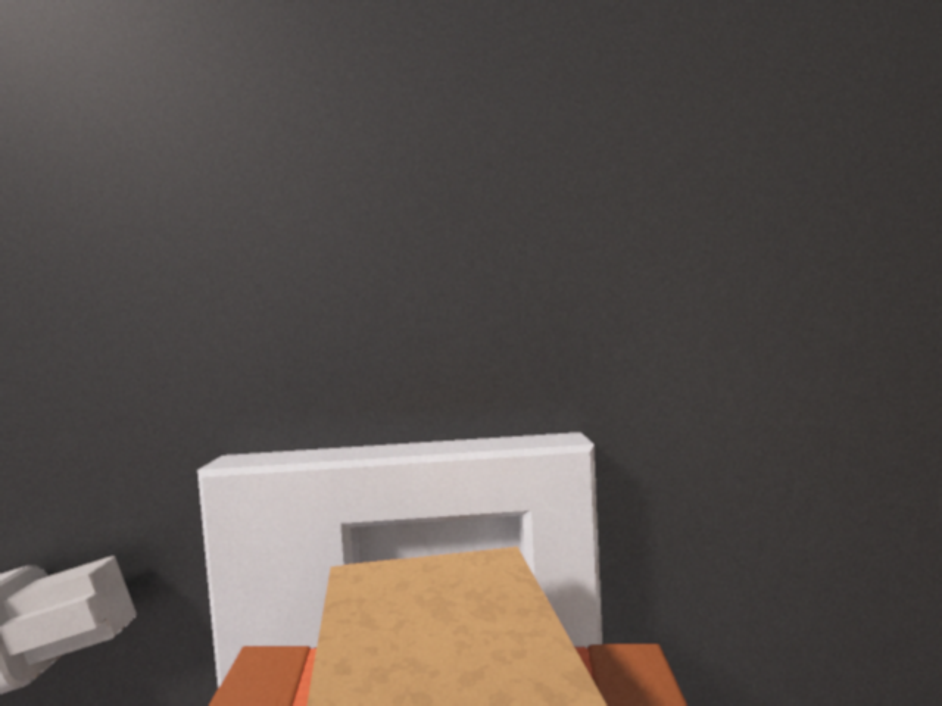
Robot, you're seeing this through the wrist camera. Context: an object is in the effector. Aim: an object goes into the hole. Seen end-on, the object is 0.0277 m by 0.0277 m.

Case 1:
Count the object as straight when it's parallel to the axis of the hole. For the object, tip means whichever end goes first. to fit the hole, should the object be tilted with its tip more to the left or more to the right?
right
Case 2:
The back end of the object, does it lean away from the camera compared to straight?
Yes
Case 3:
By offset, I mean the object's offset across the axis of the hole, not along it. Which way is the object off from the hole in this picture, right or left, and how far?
Left, 2 mm
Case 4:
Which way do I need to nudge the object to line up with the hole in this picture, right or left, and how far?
Right, 2 mm
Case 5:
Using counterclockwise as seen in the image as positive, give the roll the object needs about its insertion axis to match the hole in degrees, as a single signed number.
2
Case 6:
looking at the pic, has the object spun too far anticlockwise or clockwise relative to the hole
clockwise
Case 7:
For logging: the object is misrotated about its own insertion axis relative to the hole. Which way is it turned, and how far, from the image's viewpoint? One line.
clockwise 2 degrees
